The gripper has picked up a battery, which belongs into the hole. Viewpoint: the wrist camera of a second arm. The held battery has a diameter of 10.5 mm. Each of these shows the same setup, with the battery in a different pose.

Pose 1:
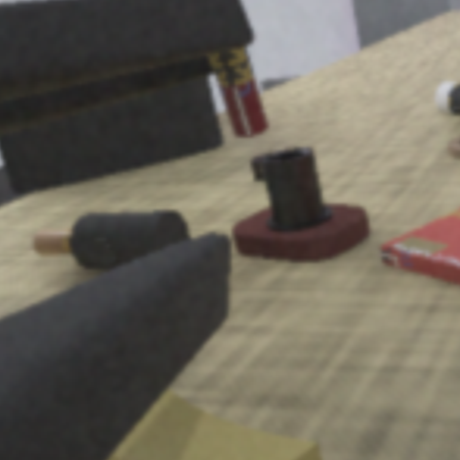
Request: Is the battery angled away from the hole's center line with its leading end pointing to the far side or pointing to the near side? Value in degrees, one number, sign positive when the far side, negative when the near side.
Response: +11

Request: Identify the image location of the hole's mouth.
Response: (286, 154)

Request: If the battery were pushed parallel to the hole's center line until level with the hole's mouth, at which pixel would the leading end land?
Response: (258, 162)

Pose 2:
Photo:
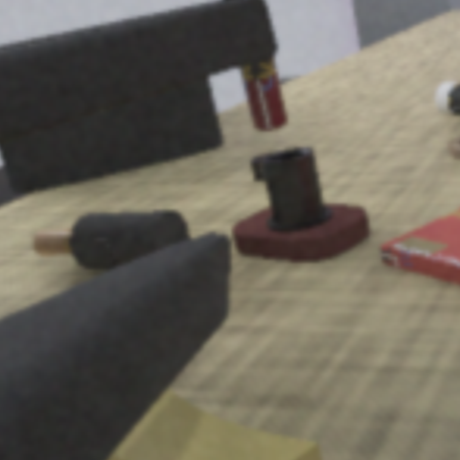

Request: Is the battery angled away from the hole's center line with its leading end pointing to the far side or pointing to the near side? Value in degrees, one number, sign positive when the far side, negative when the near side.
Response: +11

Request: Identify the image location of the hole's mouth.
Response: (286, 154)

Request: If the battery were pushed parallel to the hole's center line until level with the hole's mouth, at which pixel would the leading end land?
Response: (277, 153)

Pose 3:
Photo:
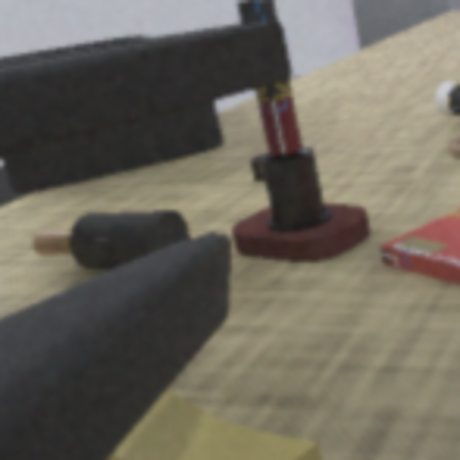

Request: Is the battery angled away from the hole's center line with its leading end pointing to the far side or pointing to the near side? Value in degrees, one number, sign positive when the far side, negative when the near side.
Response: 0

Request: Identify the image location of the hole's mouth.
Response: (286, 154)

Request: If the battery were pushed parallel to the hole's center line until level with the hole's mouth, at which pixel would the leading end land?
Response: (286, 154)

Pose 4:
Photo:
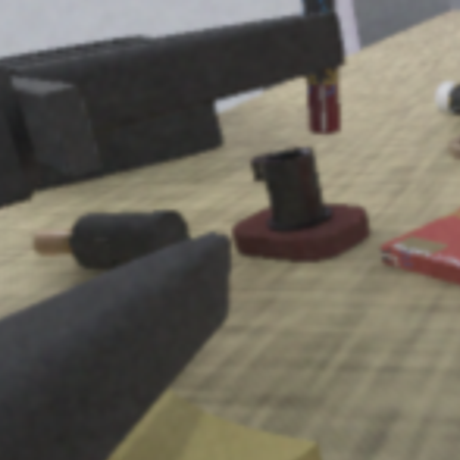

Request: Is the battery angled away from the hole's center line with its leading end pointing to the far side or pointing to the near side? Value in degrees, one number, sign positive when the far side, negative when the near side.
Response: +2

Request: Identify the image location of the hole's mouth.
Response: (286, 154)

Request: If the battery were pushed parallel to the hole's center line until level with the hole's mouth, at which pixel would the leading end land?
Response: (325, 134)
